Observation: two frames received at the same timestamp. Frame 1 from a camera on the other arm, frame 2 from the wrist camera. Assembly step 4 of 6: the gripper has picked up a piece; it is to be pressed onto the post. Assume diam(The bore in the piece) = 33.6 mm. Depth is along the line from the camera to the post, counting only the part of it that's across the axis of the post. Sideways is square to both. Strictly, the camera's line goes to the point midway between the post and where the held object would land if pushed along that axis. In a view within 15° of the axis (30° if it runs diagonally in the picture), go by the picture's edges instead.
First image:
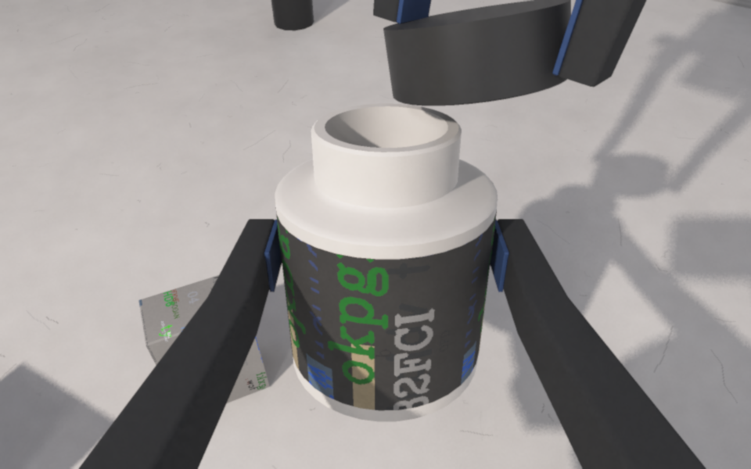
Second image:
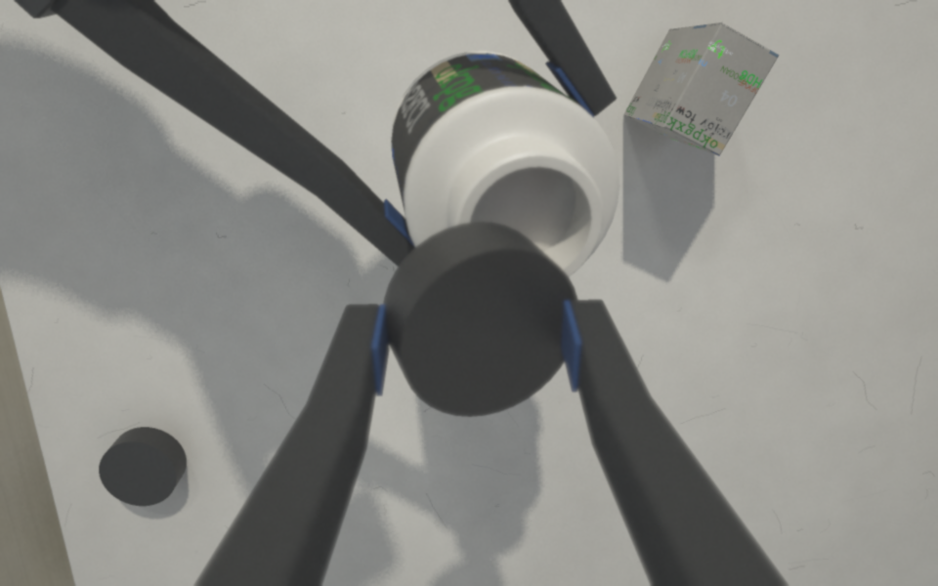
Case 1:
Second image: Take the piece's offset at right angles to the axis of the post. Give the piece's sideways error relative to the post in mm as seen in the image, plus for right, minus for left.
-18.9 mm
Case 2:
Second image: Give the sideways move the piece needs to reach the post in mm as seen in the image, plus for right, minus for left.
+18.9 mm
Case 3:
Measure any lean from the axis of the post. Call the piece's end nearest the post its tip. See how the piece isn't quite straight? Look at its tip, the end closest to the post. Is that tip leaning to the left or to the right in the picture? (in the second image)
Left
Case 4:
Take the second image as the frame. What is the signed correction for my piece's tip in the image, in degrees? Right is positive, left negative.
10°
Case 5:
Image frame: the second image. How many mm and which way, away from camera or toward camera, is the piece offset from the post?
5.4 mm away from the camera.
